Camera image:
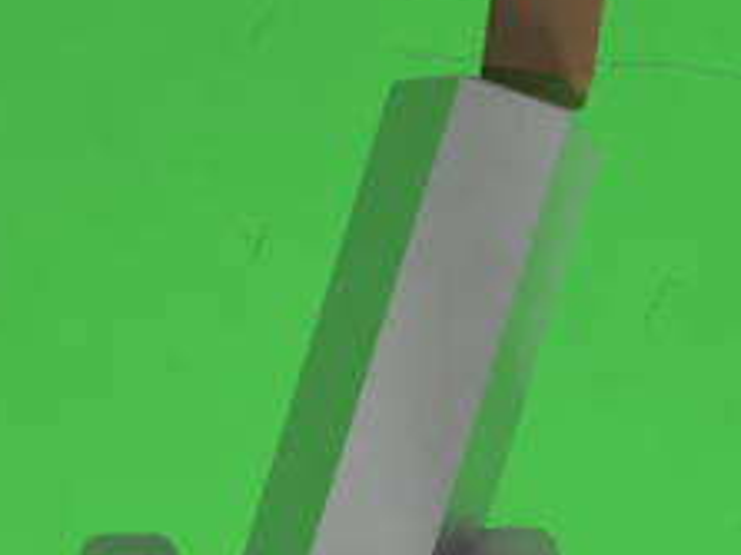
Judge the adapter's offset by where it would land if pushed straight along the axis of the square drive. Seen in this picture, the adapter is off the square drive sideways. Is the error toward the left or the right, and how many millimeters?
Toward the left, 1.7 mm
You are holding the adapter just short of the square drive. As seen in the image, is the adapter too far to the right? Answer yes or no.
No
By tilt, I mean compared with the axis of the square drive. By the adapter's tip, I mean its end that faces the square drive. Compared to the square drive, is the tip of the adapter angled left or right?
Right.
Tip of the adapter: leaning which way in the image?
Right
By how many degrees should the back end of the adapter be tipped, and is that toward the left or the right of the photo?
10°, toward the right.
